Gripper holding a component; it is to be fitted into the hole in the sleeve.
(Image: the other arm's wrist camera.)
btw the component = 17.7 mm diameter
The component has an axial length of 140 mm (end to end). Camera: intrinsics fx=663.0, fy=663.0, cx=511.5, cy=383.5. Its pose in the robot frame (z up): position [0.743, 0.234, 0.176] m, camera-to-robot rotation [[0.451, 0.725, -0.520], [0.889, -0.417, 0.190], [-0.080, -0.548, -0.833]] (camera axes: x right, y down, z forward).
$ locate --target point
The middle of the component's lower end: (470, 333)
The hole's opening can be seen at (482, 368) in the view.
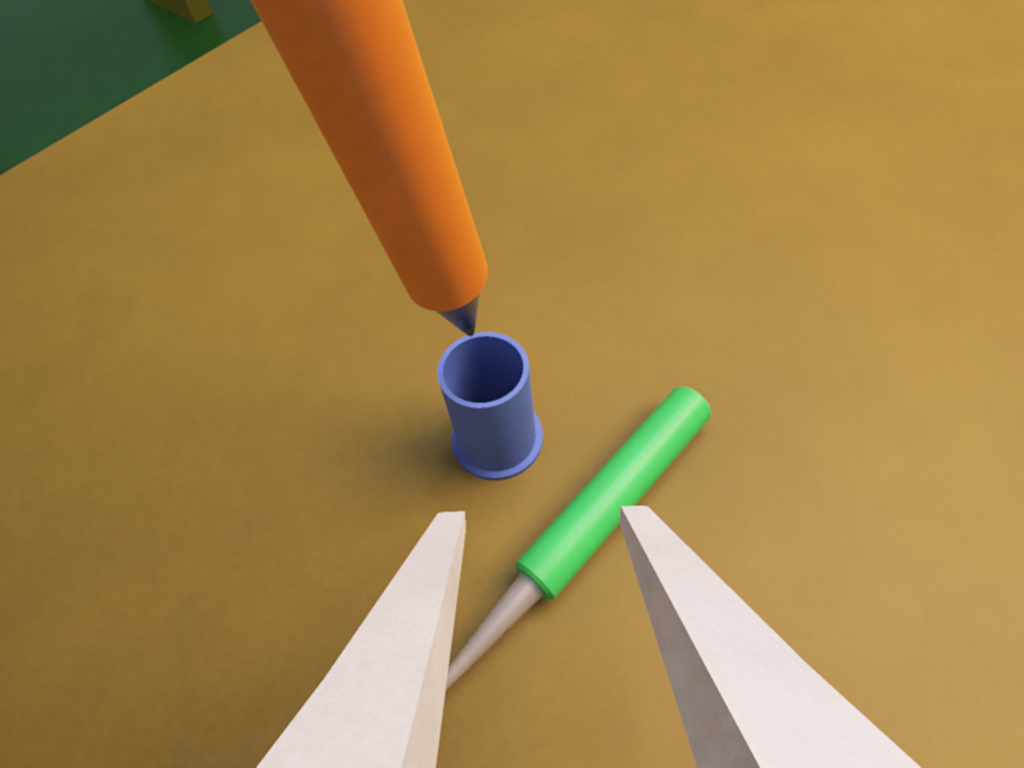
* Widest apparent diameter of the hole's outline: 81 px
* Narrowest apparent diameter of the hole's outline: 66 px
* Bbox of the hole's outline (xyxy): [442, 336, 523, 402]
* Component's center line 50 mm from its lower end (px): (410, 190)
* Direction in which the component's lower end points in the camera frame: [0.16, 0.43, 0.89]
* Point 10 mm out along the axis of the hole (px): (478, 345)
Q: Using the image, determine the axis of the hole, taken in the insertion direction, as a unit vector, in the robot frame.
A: [0.00, 0.00, -1.00]
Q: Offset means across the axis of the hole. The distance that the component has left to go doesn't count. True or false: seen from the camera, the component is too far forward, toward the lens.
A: False
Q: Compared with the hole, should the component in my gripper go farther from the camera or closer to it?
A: It should go closer to the camera.
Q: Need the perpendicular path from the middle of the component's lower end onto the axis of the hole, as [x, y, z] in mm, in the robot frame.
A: [2.4, 0.5, 0.0]
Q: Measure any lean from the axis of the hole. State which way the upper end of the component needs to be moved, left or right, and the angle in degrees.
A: Right, 6 degrees
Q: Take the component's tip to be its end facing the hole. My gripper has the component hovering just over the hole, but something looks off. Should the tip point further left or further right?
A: Further left.
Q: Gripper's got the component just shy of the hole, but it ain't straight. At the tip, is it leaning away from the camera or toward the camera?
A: Away
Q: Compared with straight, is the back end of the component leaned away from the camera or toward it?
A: Toward the camera
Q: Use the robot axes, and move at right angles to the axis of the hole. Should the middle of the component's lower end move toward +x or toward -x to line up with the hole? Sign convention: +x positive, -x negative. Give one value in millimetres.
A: 2.4
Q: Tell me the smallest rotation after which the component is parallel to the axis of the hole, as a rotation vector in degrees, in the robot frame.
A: [-7, -5, 0]
